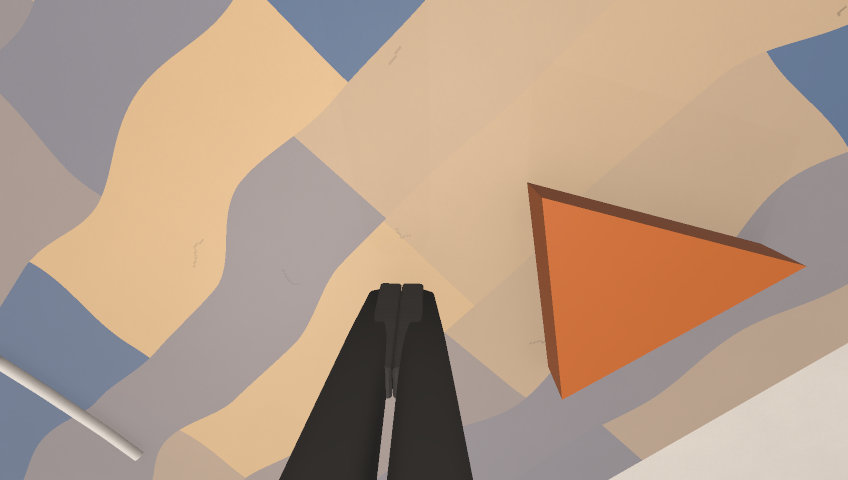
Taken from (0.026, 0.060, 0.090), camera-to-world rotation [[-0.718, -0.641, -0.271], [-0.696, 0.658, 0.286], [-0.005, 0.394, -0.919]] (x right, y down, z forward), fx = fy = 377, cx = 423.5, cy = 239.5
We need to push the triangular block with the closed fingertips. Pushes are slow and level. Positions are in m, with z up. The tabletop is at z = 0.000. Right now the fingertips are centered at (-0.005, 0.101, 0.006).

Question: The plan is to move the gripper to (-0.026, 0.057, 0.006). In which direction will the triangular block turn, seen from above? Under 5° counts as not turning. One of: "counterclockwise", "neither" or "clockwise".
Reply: clockwise

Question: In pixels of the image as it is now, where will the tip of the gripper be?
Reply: (589, 236)

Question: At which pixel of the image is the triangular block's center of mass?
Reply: (621, 283)

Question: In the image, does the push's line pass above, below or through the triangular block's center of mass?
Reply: Above it
